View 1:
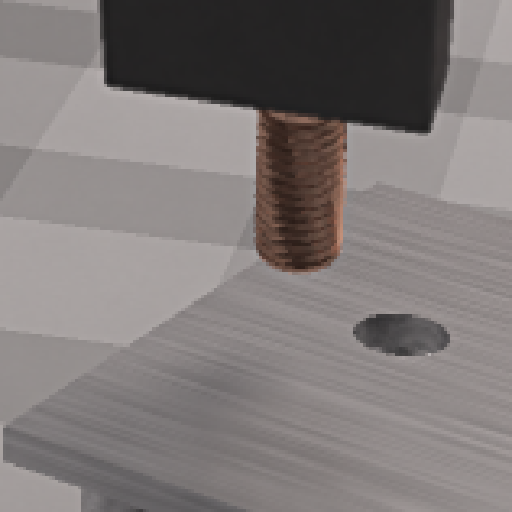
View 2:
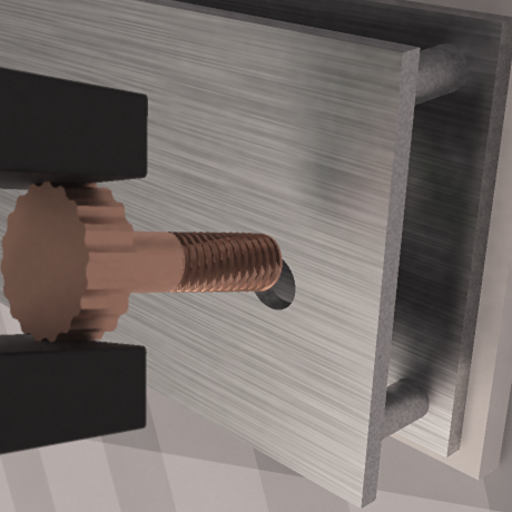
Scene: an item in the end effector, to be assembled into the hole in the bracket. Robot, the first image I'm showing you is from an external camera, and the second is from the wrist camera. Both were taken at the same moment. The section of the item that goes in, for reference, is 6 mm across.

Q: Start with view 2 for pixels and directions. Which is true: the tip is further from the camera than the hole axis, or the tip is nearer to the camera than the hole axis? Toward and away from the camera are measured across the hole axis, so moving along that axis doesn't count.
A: nearer

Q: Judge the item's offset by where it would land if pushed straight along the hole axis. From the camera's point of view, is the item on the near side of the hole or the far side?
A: The near side.

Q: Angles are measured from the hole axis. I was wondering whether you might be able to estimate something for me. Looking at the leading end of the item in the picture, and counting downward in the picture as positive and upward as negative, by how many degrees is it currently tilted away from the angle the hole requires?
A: +16.2°

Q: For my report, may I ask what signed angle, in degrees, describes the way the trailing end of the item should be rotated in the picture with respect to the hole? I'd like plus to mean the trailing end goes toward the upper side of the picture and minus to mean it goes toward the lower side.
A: -16.2°

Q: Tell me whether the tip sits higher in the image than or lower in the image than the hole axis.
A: higher
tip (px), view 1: (298, 247)
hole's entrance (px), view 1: (402, 334)
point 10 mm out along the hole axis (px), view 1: (415, 201)
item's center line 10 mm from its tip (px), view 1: (301, 128)
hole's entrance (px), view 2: (271, 280)
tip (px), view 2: (262, 262)
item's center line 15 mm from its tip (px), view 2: (145, 262)
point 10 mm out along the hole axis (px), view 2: (206, 308)
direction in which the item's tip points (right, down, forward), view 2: [0.85, -0.02, 0.52]
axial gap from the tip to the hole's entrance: 7.4 mm
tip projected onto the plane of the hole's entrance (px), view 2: (312, 241)
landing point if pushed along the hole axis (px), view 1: (291, 346)
